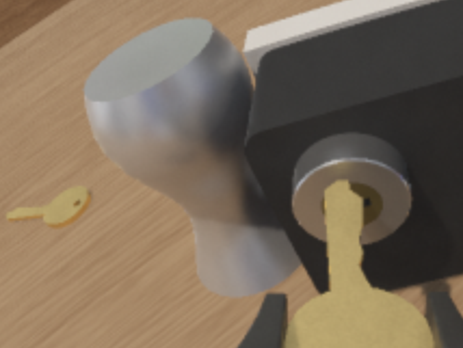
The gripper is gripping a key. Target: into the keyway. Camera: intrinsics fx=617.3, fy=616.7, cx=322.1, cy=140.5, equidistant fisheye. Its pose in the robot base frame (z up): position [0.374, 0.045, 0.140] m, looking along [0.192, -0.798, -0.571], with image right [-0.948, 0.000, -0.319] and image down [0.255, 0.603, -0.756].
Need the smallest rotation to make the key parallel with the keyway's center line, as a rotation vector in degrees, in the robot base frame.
[0, 0, -3]
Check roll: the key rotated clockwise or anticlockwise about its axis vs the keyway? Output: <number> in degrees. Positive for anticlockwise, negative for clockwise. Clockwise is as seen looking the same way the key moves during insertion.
-19
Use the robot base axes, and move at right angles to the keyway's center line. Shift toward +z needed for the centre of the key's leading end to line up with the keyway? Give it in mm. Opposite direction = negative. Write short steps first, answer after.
Move to the right ≈ 1.9 mm, along [-0.97, 0.00, -0.26]
Move further from the camera ≈ 8.9 mm, along [0.26, 0.00, -0.97]
z: 1.9 × -0.26 + 8.9 × -0.97 = -9.1 mm
Final answer: -9.1
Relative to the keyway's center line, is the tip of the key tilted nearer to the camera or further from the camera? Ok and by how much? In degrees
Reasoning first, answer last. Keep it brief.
If it were straight, the key would be seen about 41° from end-on
It's seen about 40° from end-on
Its tail end leans 41 - 40 = 1° nearer to the camera, so its tip points further from the camera
Final answer: Further, 1°
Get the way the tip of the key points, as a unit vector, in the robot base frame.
[0.04, -1.00, 0.00]
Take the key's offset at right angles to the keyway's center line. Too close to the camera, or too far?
Too close.
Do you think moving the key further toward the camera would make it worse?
Yes
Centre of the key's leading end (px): (342, 184)
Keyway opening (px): (352, 205)
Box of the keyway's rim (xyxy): [332, 197, 372, 214]
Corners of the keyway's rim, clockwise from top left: (332, 206), (369, 197), (372, 205), (335, 214)
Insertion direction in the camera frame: [0.00, -0.60, 0.80]
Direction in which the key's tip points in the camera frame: [-0.04, -0.59, 0.81]
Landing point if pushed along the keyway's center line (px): (342, 176)
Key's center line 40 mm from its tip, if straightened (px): (348, 337)
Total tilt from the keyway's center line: 3°
